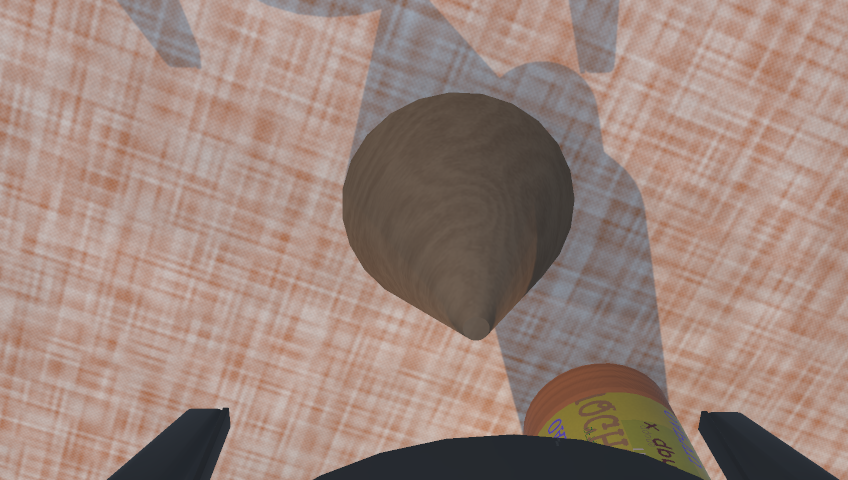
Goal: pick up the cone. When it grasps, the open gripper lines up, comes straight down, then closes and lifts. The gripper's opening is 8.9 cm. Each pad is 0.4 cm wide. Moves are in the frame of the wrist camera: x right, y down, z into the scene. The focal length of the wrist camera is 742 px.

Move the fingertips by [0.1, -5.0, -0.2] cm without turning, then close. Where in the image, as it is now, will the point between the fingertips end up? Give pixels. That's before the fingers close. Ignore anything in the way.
[471, 152]

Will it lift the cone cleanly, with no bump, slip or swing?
No.

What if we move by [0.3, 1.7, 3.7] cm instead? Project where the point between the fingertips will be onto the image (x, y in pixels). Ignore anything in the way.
[470, 451]

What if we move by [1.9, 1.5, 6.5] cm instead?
[519, 416]

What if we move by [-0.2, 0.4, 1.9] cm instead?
[453, 414]

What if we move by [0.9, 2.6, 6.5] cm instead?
[484, 456]

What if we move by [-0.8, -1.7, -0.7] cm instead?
[425, 335]

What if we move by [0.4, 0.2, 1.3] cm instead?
[482, 414]
